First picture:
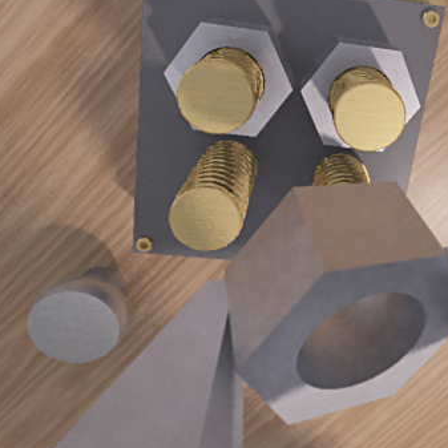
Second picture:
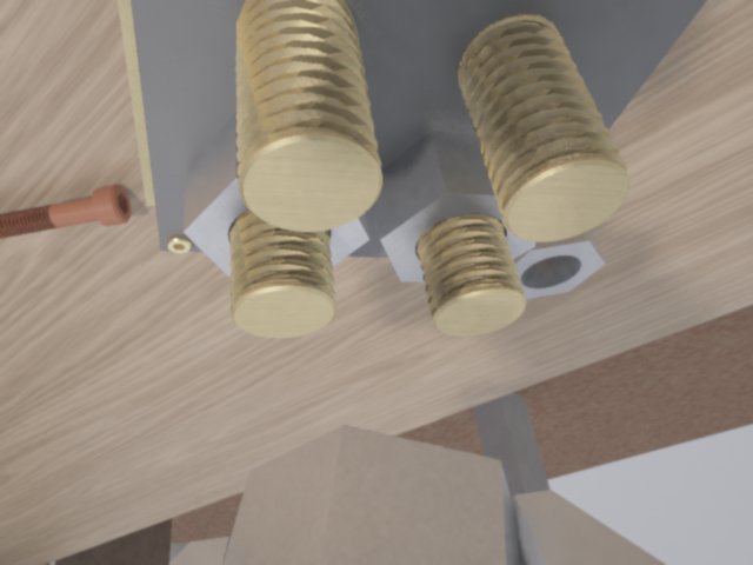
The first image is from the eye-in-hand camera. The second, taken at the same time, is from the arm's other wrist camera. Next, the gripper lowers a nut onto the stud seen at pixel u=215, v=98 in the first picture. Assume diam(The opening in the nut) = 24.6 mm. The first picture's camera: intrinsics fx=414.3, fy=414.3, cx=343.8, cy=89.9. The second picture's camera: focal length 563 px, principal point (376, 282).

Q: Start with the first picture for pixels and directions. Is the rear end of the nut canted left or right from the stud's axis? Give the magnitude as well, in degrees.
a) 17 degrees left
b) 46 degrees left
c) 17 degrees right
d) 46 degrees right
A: c
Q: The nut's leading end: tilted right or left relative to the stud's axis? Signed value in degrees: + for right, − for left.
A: -17
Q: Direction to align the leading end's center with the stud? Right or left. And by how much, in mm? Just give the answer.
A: left, 37 mm
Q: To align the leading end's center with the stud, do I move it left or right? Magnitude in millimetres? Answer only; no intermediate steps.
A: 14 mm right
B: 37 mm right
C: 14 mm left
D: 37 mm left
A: D
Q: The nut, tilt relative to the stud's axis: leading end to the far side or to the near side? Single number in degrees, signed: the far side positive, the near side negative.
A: -8
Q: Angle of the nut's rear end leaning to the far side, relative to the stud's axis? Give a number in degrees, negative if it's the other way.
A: 8
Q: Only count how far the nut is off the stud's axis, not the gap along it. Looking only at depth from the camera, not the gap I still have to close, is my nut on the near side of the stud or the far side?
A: It's on the far side.
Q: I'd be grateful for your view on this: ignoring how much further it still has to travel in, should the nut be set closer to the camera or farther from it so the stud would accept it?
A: closer
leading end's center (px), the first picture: (329, 254)
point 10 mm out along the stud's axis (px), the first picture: (208, 108)
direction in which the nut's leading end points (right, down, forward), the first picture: [-0.33, -0.43, 0.84]
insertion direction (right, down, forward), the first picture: [-0.08, -0.25, 0.97]
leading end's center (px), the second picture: (387, 497)
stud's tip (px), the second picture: (479, 316)
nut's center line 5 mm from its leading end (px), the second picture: (384, 529)
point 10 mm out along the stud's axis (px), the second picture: (489, 353)
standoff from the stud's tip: 44 mm
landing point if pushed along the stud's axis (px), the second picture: (356, 269)
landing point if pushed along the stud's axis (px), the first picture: (322, 168)
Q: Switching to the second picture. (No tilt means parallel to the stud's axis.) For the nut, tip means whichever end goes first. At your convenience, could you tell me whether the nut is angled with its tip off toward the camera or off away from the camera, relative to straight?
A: Away
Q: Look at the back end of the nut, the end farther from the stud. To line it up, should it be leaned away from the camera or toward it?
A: Away
